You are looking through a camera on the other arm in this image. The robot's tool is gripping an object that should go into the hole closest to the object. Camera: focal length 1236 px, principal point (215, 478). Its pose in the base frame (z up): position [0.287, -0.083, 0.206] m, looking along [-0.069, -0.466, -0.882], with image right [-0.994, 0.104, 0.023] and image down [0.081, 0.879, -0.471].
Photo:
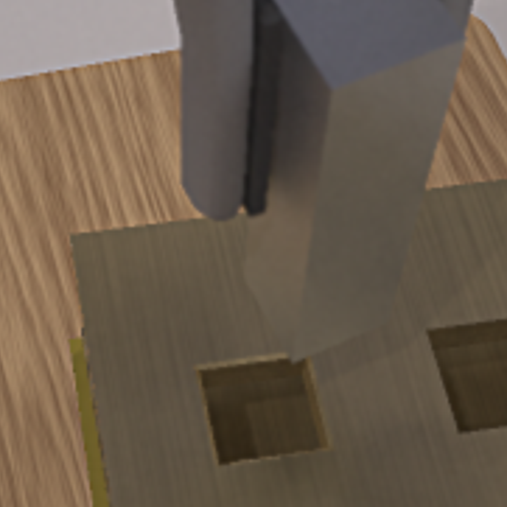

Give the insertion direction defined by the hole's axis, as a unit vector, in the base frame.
[0.00, 0.00, -1.00]

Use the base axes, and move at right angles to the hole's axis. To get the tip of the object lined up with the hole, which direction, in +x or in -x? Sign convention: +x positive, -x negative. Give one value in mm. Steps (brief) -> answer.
Move right ≈ -4.0 mm, along [-0.97, 0.24, 0.00]
Move away from the camera ≈ -4.2 mm, along [-0.24, -0.97, 0.00]
x: -4.0 × -0.97 + -4.2 × -0.24 = 4.9 mm
So: +4.9

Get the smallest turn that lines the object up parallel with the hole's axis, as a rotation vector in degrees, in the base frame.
[5, -1, 0]

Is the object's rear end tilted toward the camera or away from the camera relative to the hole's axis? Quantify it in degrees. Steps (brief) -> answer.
If it were straight, the object would be seen about 37° from end-on
It's seen about 31° from end-on
Its rear end leans 37 - 31 = 6° toward the camera, so its bottom points away from the camera
So: 6° toward

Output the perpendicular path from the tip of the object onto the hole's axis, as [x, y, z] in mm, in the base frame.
[4.9, 3.2, 0.0]

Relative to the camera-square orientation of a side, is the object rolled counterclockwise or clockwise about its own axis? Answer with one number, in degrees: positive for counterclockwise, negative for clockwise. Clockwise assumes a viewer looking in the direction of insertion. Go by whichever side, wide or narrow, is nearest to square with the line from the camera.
+35

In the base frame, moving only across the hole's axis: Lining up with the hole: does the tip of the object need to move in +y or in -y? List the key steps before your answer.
Move right ≈ -4.0 mm, along [-0.97, 0.24, 0.00]
Move away from the camera ≈ -4.2 mm, along [-0.24, -0.97, 0.00]
y: -4.0 × 0.24 + -4.2 × -0.97 = 3.1 mm
So: +y

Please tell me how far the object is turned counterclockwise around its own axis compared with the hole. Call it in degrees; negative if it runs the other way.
+15

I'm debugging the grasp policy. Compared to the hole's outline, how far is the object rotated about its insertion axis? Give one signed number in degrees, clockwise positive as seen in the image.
-15°

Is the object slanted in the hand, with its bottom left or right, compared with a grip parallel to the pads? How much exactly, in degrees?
3° right

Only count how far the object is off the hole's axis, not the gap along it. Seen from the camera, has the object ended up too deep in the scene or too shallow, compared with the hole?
Too deep

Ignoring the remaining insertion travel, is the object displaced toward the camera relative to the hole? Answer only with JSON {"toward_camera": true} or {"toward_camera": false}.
{"toward_camera": false}
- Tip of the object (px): (315, 300)
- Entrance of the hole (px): (263, 406)
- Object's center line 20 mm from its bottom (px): (335, 181)
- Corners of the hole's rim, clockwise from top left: (199, 367), (305, 352), (330, 446), (218, 462)
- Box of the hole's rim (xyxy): [199, 352, 330, 462]
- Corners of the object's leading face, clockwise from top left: (244, 278), (337, 240), (387, 322), (292, 363)
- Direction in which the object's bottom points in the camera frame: [-0.01, 0.39, 0.92]
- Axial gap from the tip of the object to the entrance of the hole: 14.8 mm
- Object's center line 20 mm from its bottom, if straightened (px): (337, 164)
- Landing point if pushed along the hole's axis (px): (303, 379)
